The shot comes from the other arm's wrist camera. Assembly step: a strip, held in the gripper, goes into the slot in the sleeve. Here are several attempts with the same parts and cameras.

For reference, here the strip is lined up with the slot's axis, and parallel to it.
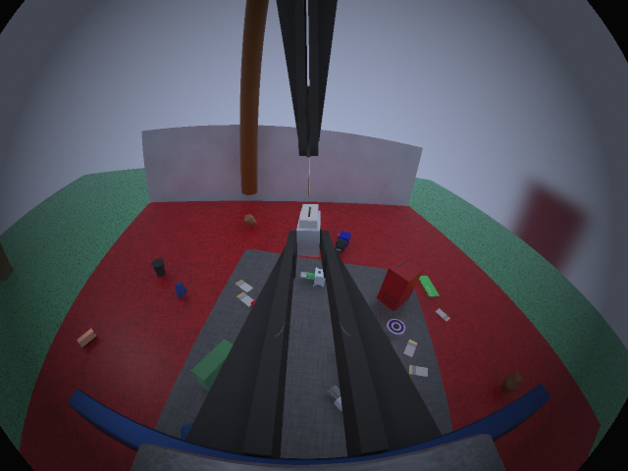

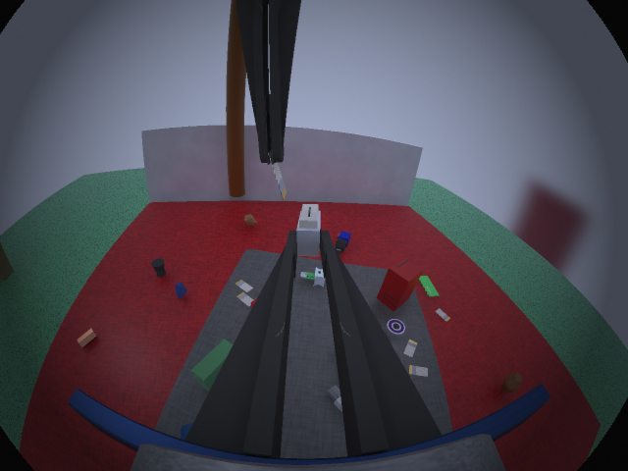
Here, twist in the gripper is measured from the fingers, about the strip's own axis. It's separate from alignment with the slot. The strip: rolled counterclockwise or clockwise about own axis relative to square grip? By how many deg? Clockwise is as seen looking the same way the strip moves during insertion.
0°
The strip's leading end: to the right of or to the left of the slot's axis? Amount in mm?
Left, 14.3 mm
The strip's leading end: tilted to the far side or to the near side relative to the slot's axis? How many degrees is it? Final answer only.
Near side, 2°
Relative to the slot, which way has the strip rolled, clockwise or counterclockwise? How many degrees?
Counterclockwise, 2°
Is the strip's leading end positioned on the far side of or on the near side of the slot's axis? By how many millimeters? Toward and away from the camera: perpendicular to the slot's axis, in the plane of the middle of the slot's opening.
Far side, 1.1 mm

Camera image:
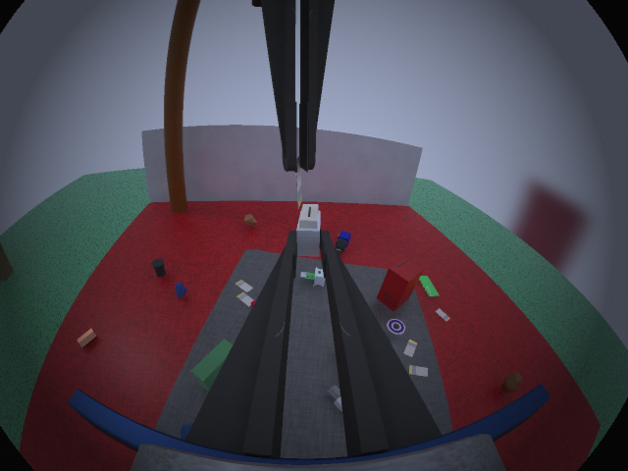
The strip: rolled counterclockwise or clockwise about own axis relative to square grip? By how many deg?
Clockwise, 26°
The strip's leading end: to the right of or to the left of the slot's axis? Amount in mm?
Left, 5.5 mm
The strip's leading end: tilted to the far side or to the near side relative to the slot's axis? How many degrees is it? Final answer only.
Far side, 1°
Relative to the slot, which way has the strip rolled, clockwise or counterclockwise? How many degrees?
Clockwise, 3°
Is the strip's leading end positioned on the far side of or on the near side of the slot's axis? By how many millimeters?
Far side, 0.8 mm

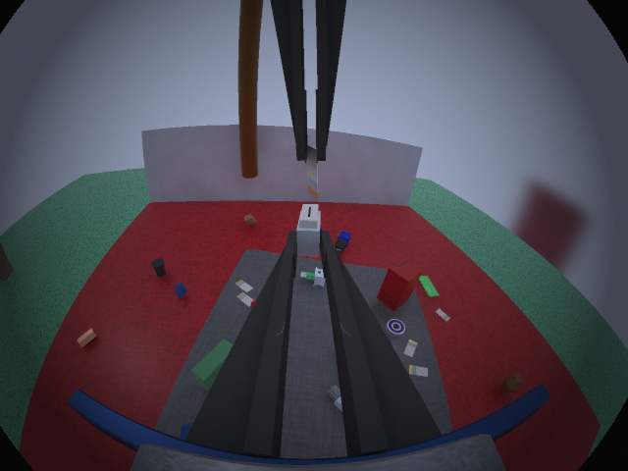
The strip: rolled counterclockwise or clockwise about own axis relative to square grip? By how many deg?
Counterclockwise, 27°
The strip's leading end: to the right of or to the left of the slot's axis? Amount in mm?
Right, 1.8 mm
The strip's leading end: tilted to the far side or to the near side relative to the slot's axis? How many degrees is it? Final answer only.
Far side, 6°
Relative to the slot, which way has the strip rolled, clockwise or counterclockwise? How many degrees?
Counterclockwise, 27°
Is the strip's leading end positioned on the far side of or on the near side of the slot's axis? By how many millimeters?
Near side, 0.9 mm

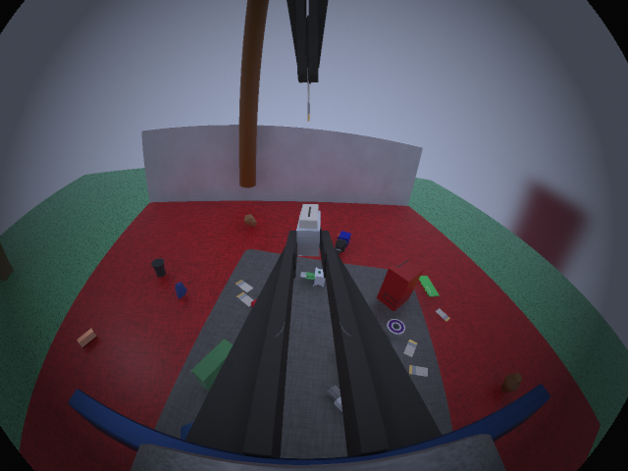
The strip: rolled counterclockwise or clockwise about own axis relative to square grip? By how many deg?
0°
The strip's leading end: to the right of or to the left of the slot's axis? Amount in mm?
0.0 mm
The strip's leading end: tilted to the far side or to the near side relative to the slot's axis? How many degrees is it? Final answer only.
0°
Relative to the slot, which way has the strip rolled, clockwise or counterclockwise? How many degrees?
0°
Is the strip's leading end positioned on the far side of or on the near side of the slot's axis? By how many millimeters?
Far side, 0.3 mm

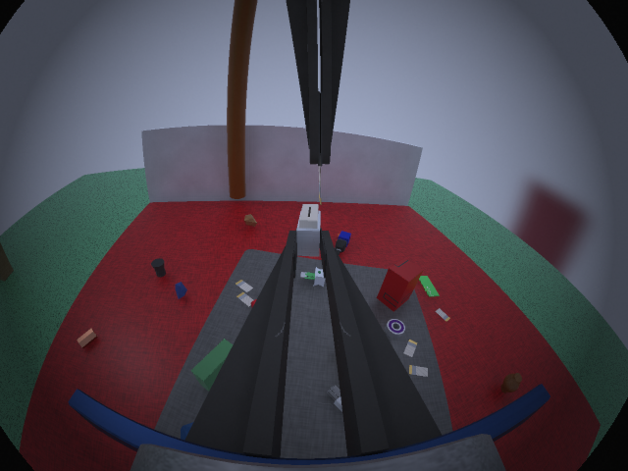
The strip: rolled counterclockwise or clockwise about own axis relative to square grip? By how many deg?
0°
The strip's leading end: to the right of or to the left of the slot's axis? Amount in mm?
Right, 6.0 mm
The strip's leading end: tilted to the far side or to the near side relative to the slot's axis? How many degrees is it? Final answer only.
0°
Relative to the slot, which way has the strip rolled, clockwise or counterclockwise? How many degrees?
Counterclockwise, 4°
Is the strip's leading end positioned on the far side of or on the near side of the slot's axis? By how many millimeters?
Near side, 5.2 mm

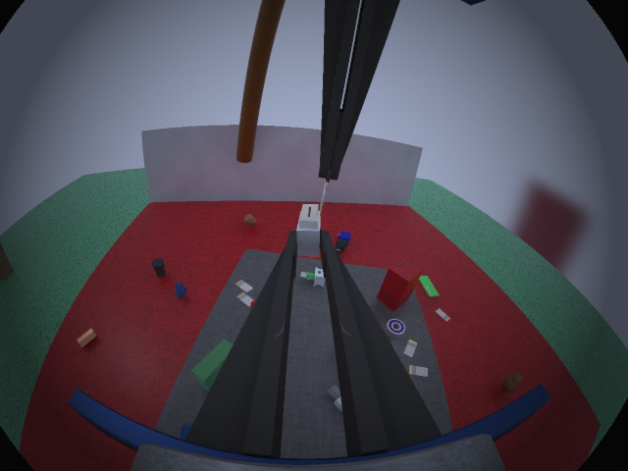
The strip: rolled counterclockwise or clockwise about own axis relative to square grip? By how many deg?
0°
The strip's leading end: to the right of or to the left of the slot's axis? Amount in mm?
Right, 6.7 mm
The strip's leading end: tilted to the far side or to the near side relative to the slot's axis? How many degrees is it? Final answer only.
Far side, 9°
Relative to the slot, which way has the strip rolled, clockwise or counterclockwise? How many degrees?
0°
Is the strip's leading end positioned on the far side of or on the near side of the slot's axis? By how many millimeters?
Near side, 0.3 mm

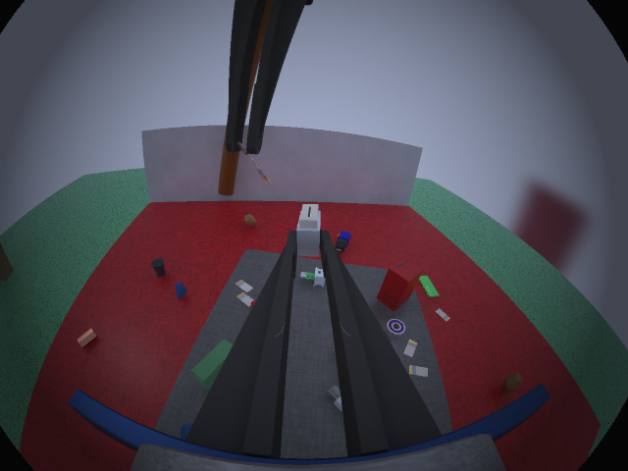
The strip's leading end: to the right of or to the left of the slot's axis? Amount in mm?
Left, 24.1 mm
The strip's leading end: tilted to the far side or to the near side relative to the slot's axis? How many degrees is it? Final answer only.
Far side, 9°
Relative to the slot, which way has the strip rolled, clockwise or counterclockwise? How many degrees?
Counterclockwise, 32°
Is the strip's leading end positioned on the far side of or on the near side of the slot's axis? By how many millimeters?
Far side, 3.2 mm
